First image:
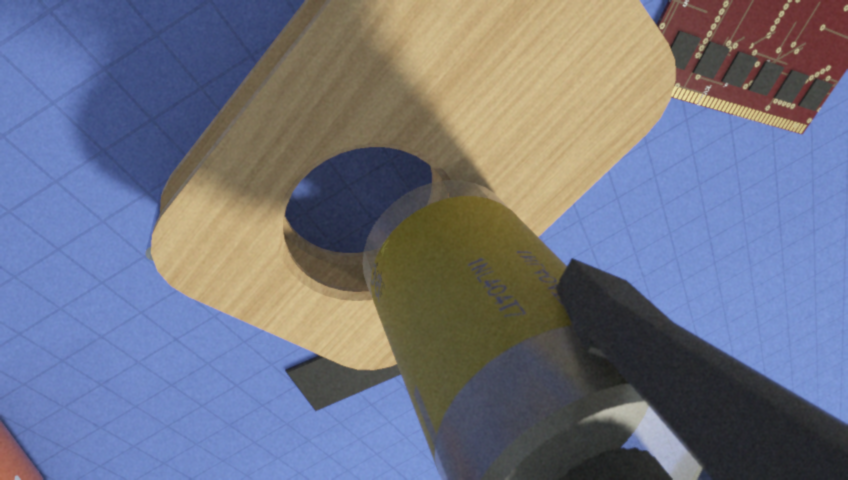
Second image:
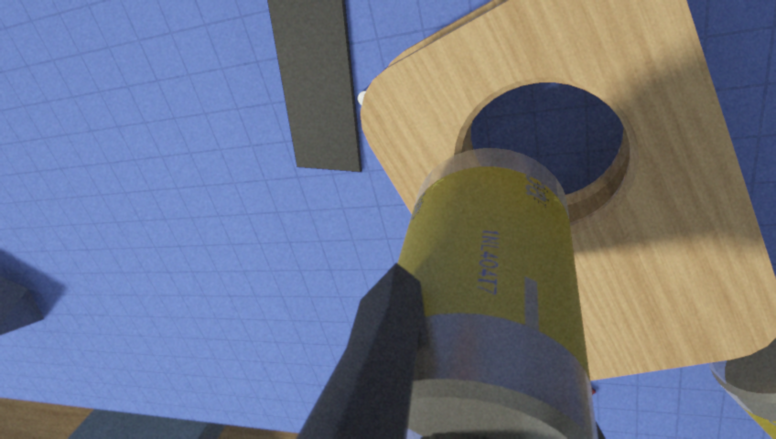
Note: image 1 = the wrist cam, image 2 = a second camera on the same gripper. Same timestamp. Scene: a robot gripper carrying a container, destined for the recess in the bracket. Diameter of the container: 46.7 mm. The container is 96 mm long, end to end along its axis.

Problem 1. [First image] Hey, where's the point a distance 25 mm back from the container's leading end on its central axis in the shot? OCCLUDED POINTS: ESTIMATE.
(470, 298)
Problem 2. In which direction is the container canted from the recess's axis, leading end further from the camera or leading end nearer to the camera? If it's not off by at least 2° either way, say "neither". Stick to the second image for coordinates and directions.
Nearer
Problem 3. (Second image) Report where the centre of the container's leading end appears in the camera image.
(489, 210)
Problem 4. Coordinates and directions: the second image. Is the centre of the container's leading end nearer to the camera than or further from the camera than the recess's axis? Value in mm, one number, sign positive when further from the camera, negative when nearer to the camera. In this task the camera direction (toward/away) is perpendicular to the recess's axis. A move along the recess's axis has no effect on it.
+17
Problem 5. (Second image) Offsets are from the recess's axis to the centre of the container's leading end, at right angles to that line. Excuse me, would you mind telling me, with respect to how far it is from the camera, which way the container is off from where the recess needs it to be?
Too far from the camera
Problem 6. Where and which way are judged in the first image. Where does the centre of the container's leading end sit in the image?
(439, 251)
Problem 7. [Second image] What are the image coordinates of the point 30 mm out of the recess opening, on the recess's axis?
(536, 217)
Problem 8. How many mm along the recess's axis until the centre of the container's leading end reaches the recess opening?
4 mm
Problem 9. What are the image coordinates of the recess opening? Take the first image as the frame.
(371, 228)
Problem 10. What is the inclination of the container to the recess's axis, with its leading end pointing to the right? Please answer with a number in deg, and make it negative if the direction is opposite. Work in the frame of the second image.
-4
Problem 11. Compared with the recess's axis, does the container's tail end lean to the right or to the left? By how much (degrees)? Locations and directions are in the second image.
4° right
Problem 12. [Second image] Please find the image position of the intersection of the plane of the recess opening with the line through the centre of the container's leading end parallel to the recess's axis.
(490, 204)
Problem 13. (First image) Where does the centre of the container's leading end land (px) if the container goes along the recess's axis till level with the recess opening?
(435, 244)
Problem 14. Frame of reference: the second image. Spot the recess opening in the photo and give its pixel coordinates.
(541, 164)
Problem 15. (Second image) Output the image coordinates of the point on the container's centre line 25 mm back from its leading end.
(485, 261)
